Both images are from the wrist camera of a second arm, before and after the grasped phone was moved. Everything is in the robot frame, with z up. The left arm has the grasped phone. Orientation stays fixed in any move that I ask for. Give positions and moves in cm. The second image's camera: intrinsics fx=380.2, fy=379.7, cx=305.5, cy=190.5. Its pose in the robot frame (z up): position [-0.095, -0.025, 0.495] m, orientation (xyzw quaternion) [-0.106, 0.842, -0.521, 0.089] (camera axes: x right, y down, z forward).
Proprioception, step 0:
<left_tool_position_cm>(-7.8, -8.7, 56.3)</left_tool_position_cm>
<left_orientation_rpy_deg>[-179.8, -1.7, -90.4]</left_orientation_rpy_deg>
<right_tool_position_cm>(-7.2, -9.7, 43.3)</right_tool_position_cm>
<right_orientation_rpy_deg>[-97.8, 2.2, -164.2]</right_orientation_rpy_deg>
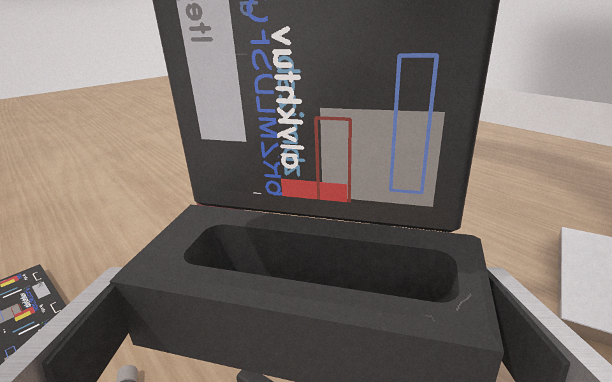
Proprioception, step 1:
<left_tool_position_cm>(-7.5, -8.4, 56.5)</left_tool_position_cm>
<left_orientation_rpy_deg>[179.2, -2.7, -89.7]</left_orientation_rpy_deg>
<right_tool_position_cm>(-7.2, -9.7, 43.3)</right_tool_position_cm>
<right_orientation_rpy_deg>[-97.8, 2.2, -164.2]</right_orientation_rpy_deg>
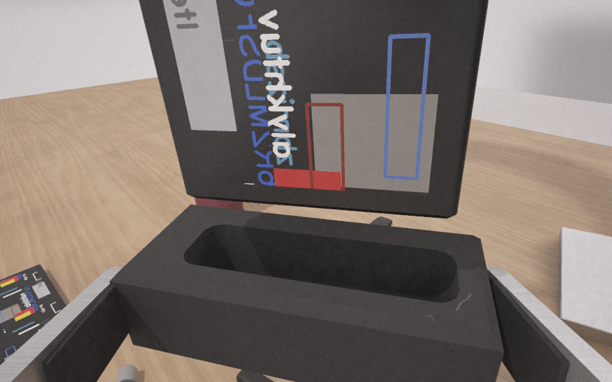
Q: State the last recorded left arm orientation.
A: [179.2, -2.7, -89.7]
